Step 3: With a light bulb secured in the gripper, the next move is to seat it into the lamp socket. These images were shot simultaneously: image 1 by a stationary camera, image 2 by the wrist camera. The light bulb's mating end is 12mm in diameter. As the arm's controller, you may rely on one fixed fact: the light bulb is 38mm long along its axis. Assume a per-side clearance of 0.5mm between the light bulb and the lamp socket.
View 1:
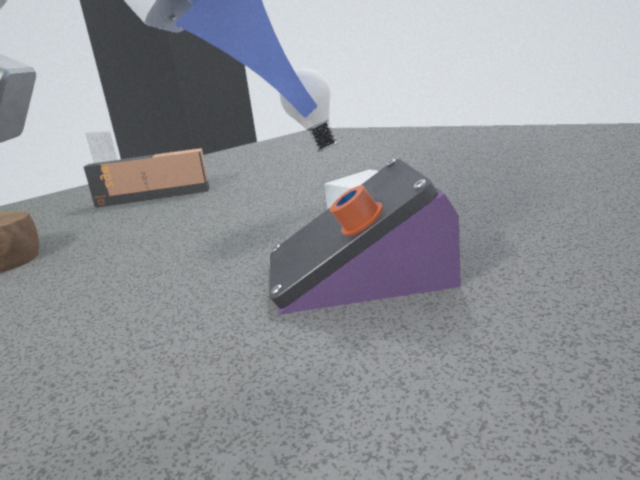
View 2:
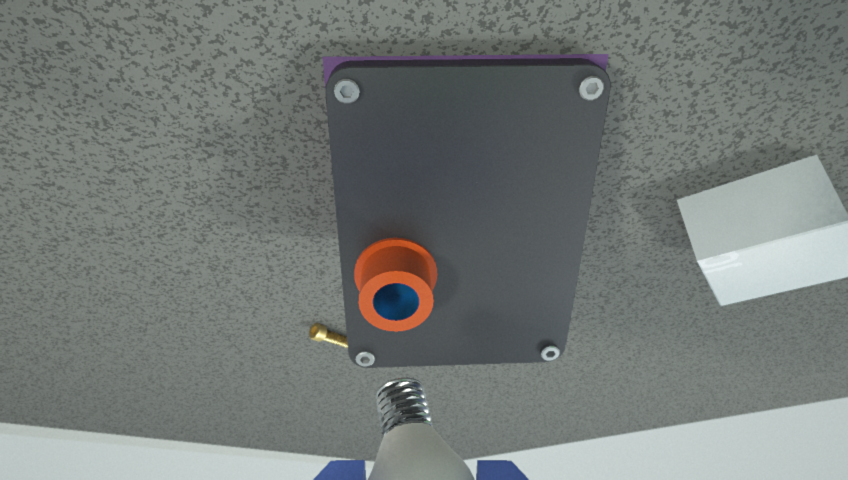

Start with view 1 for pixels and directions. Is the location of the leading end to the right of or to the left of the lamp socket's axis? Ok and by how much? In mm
7.5 mm right
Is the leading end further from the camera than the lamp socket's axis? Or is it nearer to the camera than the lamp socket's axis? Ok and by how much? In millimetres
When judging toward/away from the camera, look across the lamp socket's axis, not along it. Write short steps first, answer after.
View 1: leading end at (328, 147), lamp socket at (346, 198)
View 2: leading end at (399, 390), lamp socket at (396, 302)
Let g be the gap along the axis, d the offset away from view 1's camera, and s the offset to the right in view 1
s ≈ 7.5 mm
In view 1 it looks 24.4 mm out along the axis: 0.96 g + 0.28 d = 24.4
In view 2 it looks 0.7 mm across the axis (right is positive): 1.0 d + 0.03 s = 0.7
Solving: g = 25.3 mm, d = 0.5 mm
So: 0.5 mm further
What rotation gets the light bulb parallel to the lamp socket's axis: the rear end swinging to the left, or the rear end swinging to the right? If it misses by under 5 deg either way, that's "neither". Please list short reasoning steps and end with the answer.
Leading end at (328, 147)
10 mm back along its center line: (319, 128)
If it were straight, that would be at (315, 130)
The difference has a component of 4.7 px to the right
At about 2.12 px/mm, that's 4.7 / 2.12 = 2.2 mm
Its rear end leans asin(2.2 / 10) = 13° that way, so its leading end points to the left
So: Left
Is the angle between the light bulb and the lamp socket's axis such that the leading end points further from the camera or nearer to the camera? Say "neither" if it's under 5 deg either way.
Nearer
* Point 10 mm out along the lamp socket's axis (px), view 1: (334, 182)
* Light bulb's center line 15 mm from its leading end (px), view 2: (410, 449)
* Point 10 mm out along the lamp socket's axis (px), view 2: (396, 325)
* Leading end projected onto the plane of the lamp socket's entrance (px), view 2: (398, 323)
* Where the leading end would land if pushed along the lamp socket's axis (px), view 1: (358, 188)
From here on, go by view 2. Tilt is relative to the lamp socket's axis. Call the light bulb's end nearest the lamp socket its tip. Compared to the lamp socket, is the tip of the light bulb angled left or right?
Left.
